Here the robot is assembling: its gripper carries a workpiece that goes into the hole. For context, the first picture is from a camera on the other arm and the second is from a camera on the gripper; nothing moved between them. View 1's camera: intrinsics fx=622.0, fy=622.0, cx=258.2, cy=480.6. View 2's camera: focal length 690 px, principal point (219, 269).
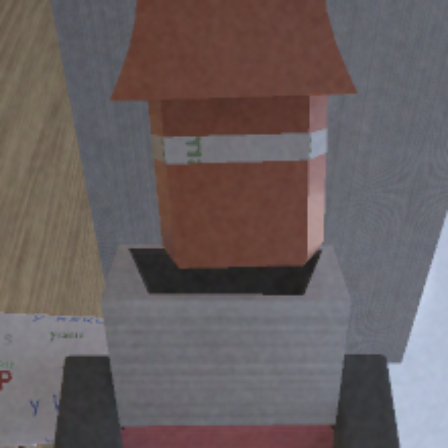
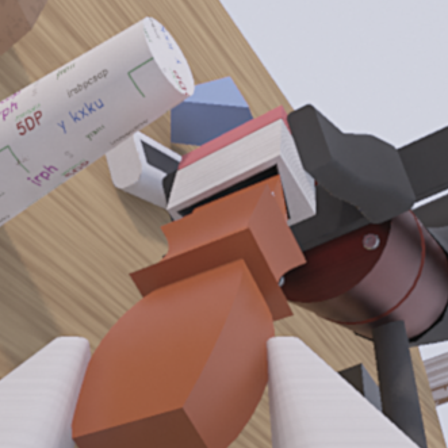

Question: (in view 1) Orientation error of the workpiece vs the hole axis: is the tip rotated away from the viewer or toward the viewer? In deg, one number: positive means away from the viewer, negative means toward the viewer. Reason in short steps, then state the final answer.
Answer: If it were straight, the workpiece would be seen about 68° from end-on
It's seen about 78° from end-on
Its back end leans 78 - 68 = 10° away from the viewer, so its tip points toward the viewer
Final answer: -10

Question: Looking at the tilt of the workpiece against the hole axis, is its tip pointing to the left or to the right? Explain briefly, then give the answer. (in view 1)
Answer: Tip at (242, 258)
20 mm back along its center line: (235, 86)
If it were straight, that would be at (242, 89)
The difference has a component of 6.9 px to the left
At about 8.41 px/mm, that's 6.9 / 8.41 = 0.8 mm
Its back end leans asin(0.8 / 20) = 2° that way, so its tip points to the right
Final answer: right

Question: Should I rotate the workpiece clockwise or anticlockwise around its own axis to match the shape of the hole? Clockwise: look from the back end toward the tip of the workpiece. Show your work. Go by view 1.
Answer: Across its tip, its midline runs from (164, 260) to (319, 256)
Matched to the hole, that would run from (164, 260) to (319, 255)
So it's rolled about 2° clockwise
Final answer: anticlockwise

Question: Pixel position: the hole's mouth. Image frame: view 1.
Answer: (226, 270)

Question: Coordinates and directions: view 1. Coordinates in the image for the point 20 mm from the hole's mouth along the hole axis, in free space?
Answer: (224, 105)

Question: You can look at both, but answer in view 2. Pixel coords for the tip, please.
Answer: (247, 210)

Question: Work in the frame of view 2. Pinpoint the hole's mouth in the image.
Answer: (240, 211)

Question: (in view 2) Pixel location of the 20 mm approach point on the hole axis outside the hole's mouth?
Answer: (235, 258)

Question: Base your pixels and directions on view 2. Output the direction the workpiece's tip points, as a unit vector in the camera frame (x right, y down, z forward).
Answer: [0.21, -0.47, 0.86]

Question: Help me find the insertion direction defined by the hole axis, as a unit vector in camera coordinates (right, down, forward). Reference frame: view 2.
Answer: [0.09, -0.59, 0.80]

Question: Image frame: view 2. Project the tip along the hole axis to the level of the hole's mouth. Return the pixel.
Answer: (247, 207)

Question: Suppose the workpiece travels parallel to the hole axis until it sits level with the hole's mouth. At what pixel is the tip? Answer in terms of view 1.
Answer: (242, 269)
